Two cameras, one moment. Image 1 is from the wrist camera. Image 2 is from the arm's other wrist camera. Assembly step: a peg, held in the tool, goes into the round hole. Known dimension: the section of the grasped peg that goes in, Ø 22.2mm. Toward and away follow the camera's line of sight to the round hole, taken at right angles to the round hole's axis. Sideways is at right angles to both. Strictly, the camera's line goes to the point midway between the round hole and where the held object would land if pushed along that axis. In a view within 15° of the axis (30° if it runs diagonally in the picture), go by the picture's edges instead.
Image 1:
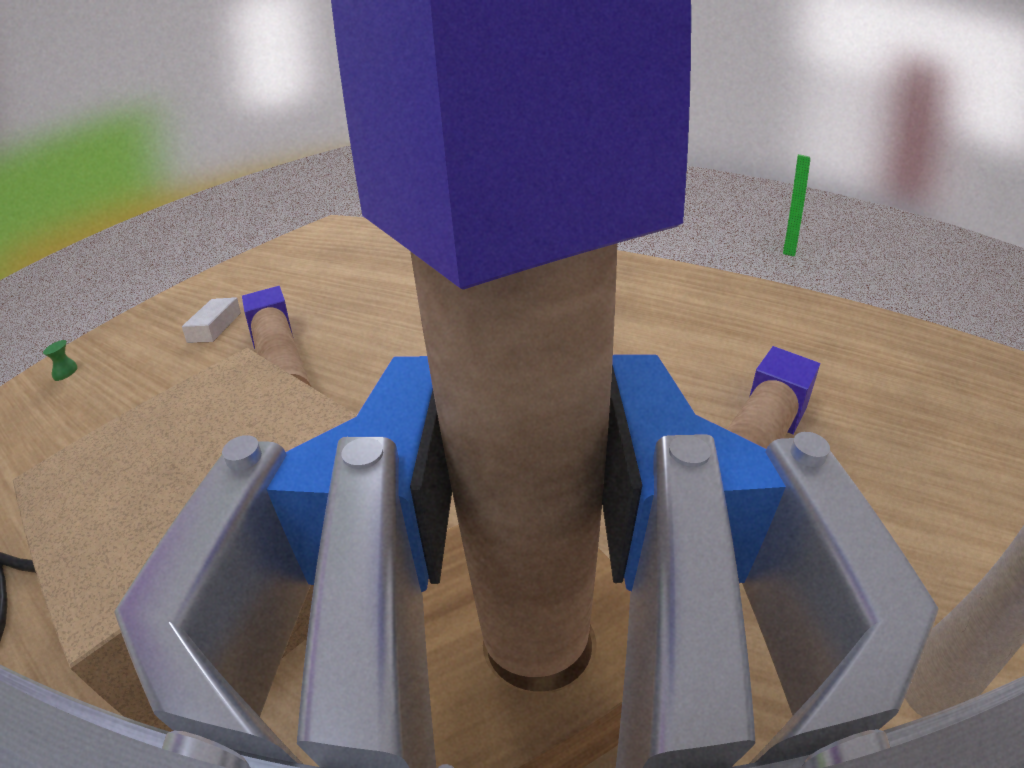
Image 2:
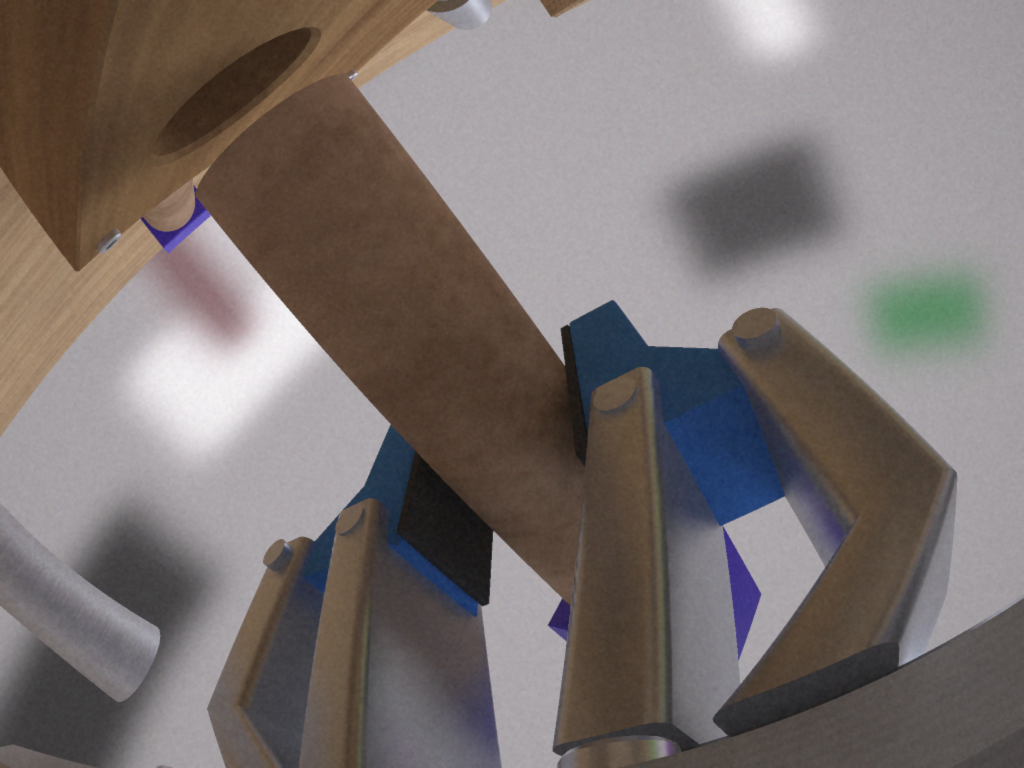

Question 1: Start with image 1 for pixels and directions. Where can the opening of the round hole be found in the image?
(539, 643)
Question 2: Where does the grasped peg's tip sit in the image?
(535, 629)
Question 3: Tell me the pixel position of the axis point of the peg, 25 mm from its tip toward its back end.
(532, 562)
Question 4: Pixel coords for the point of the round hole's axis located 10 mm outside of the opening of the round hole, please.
(540, 620)
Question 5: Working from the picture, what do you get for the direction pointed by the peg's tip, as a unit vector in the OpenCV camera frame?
[0.06, 0.81, 0.59]
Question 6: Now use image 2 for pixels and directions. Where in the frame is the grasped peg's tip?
(272, 136)
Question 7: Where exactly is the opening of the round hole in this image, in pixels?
(235, 96)
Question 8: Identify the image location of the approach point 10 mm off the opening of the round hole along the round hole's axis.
(283, 159)
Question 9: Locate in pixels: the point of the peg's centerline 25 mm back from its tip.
(401, 297)
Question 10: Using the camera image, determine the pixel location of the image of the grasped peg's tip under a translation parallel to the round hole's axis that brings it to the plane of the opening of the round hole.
(238, 91)
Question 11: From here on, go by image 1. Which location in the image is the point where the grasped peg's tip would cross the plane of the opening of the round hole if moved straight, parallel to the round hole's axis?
(535, 645)
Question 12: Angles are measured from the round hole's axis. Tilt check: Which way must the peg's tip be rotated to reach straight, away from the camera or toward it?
The tip must be rotated 3° toward the camera.
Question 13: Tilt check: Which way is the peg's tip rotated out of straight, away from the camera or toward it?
The tip is rotated 3° away from the camera.
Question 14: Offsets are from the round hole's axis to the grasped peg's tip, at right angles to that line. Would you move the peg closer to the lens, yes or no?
No
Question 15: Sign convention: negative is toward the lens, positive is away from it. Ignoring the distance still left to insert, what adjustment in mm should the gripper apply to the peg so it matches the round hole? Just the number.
0.6
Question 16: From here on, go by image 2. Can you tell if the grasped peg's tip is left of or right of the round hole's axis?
right
